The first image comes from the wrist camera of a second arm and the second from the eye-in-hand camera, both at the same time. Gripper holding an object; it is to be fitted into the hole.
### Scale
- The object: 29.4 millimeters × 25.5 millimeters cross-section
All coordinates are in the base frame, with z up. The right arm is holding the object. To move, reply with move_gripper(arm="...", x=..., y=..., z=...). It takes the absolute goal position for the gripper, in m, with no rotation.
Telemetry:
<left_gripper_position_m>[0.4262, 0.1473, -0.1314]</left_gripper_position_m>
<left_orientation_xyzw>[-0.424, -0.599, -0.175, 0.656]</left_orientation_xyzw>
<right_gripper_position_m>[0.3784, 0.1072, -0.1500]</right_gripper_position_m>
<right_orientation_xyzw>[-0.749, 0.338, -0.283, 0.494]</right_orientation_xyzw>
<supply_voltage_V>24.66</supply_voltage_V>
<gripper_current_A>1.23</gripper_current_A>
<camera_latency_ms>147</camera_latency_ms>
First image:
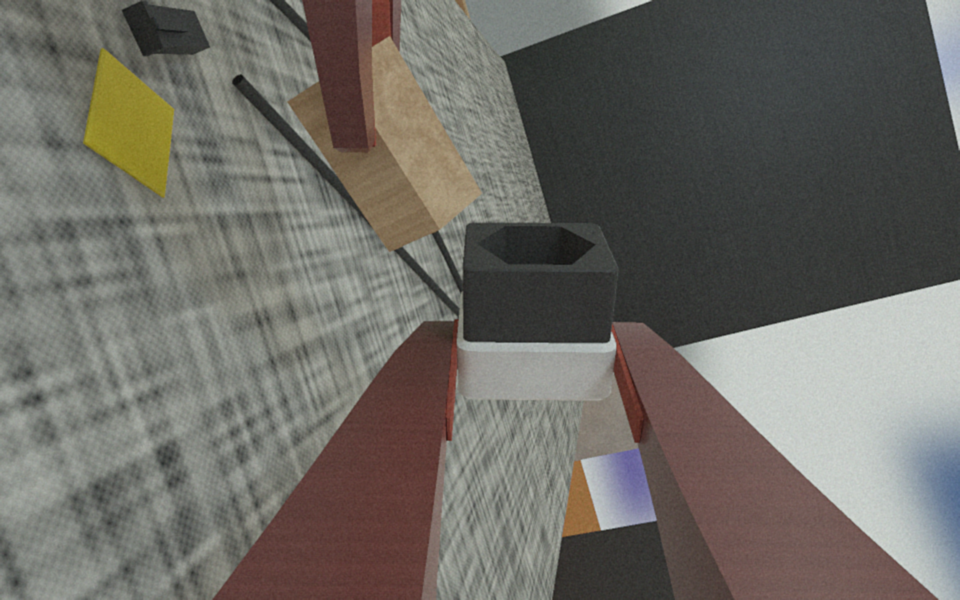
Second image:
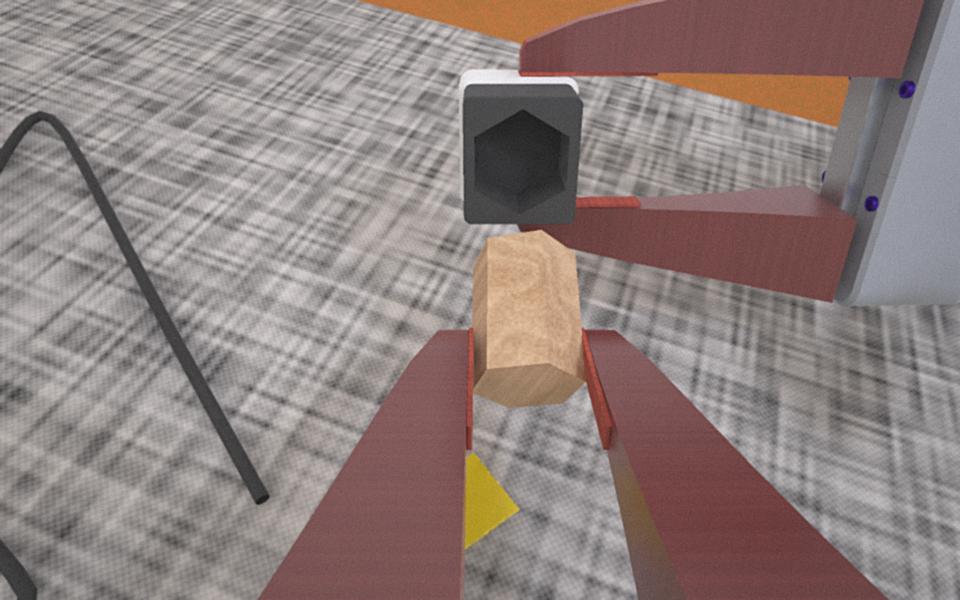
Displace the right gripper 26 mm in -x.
move_gripper(arm="right", x=0.3524, y=0.1072, z=-0.1500)
